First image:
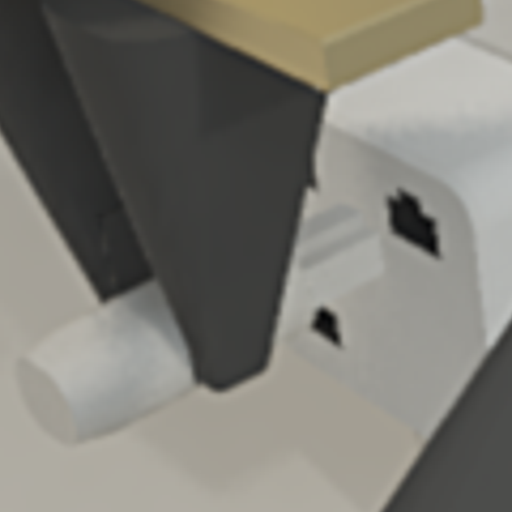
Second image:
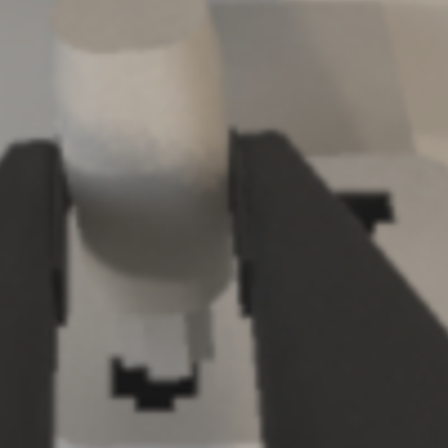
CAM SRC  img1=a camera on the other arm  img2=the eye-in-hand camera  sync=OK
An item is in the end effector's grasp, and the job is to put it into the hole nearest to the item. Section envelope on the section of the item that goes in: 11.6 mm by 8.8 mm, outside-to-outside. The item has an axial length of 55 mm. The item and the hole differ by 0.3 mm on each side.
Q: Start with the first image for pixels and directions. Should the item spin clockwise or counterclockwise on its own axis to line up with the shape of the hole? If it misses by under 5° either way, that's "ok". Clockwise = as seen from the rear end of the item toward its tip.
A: ok

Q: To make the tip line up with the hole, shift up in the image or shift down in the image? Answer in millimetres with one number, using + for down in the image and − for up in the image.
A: +2

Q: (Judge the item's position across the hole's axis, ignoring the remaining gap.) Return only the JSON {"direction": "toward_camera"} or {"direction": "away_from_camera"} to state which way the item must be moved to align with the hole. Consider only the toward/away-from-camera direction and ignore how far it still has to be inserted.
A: {"direction": "toward_camera"}

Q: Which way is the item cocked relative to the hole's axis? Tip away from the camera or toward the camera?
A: away

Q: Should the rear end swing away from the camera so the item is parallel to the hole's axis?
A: yes

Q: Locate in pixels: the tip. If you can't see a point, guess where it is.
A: (357, 239)

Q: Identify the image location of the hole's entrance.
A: (412, 226)

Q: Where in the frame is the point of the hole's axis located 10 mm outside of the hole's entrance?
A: (360, 253)

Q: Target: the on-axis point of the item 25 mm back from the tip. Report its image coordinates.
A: (222, 309)

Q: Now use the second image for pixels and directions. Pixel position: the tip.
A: (168, 343)

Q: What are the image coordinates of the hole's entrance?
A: (154, 376)

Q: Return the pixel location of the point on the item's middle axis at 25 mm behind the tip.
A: (153, 217)

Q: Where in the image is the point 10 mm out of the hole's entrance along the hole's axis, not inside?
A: (151, 332)

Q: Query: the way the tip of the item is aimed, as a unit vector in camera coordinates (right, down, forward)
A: [0.10, 0.66, 0.75]

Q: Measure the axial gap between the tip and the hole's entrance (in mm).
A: 9

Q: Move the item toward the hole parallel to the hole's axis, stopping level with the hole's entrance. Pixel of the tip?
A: (170, 381)

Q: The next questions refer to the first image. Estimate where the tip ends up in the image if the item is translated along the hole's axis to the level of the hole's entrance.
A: (403, 216)
